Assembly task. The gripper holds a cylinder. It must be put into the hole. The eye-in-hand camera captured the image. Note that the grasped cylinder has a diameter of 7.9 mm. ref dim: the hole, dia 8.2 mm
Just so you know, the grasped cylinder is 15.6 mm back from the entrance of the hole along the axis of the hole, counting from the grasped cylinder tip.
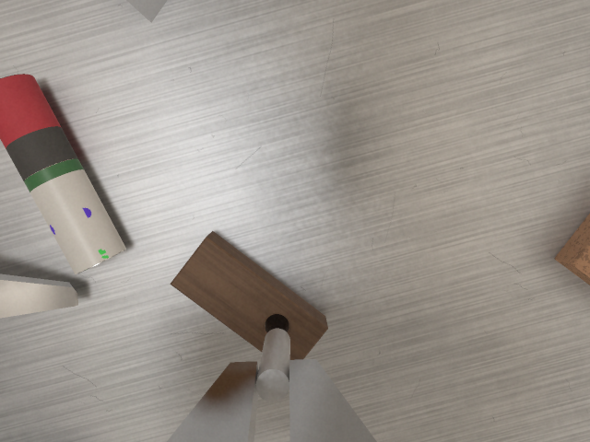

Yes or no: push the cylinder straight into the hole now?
No. Tilt the cylinder's tail end 4° away from the viewer, pivoting on its tip. Move the cylinder 0.05 cm to the left and 0.05 cm away from the viewer. Then guide it straight in.
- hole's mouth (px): [276, 326]
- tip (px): [277, 341]
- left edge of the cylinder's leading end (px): [264, 340]
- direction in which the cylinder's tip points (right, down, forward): [-0.01, -0.05, 1.00]
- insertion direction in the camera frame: [-0.01, -0.11, 0.99]
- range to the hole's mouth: 17.4 cm
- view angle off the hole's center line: 18°
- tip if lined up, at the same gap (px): [275, 342]
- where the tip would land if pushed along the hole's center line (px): [278, 325]
